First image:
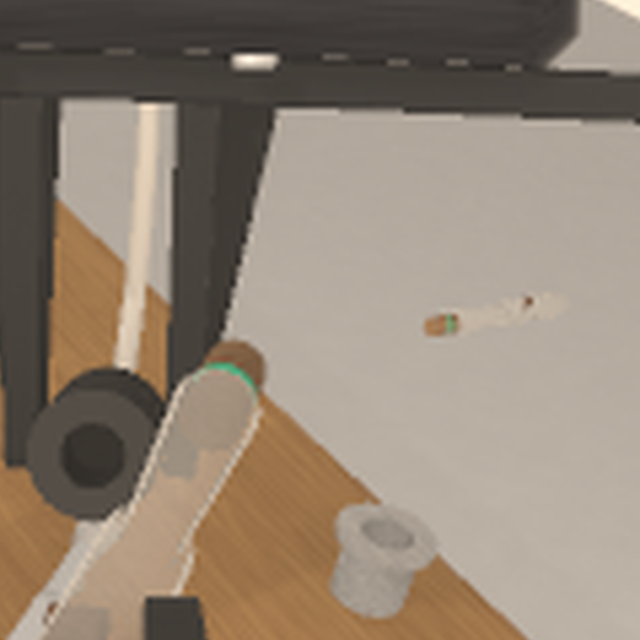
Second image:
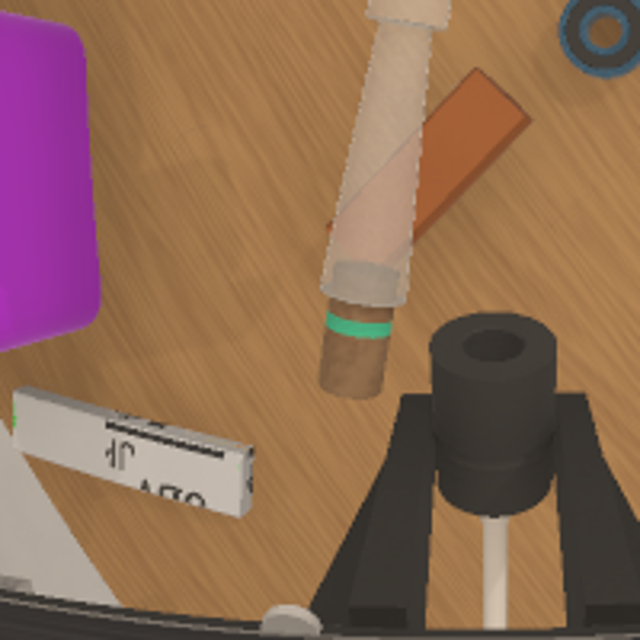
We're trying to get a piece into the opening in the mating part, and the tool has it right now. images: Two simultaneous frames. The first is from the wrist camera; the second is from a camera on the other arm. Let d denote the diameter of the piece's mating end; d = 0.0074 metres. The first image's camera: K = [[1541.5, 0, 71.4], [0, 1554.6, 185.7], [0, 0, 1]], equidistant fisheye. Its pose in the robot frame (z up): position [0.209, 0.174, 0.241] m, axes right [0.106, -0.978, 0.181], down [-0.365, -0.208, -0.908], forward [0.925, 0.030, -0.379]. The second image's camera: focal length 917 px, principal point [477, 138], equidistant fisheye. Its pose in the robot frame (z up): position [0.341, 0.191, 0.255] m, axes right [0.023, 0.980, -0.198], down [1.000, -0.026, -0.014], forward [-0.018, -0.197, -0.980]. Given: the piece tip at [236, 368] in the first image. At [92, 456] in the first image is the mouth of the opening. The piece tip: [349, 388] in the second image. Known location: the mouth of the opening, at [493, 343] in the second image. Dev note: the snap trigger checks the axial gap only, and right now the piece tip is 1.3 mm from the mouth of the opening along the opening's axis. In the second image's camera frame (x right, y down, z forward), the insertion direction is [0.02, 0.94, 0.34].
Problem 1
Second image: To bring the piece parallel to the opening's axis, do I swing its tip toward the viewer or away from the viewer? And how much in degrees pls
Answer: away, 16 degrees

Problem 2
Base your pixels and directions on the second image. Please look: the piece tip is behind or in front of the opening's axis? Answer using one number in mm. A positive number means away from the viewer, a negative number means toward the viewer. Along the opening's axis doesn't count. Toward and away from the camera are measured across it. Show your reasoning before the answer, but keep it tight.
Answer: Tip at [349, 388], opening at [493, 343]
Gap along the axis ≈ 1.3 mm
Pushed straight in, it lands at [350, 397]
Its miss has a component of 46.6 px toward the viewer
Scale that way ≈ 4.7 px/mm
Offset = 46.6 / 4.7 = 9.9 mm
Answer: -9.9
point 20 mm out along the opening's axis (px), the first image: [74, 489]
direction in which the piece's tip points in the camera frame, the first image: [0.29, -0.29, 0.91]
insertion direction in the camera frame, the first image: [0.11, -0.01, 0.99]
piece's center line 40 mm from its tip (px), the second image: [404, 36]
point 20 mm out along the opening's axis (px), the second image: [491, 196]
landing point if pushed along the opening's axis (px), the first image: [236, 366]
